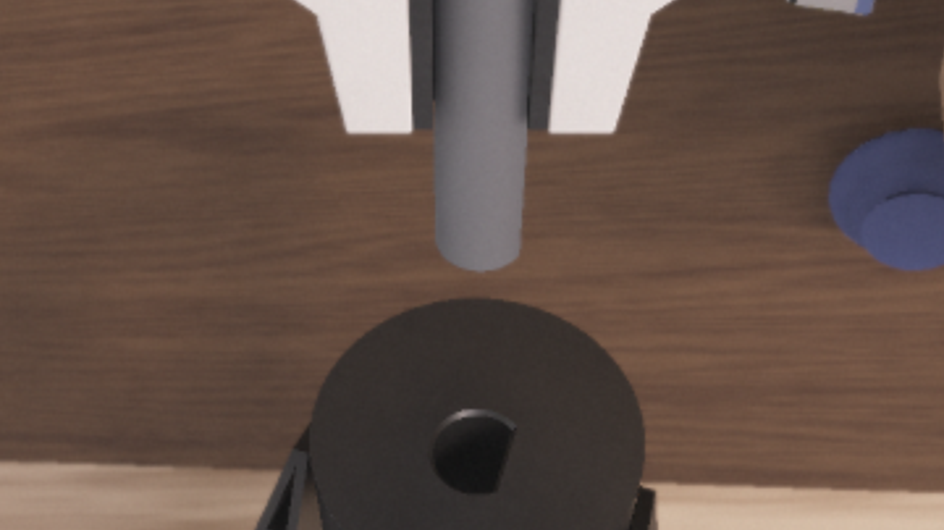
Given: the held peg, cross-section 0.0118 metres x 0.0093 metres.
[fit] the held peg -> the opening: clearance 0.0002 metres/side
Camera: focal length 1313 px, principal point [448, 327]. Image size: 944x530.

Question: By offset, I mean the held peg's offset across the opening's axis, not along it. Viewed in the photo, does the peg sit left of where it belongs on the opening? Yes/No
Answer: Yes

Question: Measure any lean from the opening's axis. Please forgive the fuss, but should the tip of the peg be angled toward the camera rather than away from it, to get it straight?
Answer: No

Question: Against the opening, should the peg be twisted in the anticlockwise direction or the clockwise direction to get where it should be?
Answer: clockwise

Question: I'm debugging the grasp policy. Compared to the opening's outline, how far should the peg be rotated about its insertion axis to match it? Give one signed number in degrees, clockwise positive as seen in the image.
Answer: 40°

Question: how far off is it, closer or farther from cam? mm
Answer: farther, 19.2 mm

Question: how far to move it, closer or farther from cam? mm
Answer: closer, 19.2 mm

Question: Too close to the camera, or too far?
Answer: Too far.
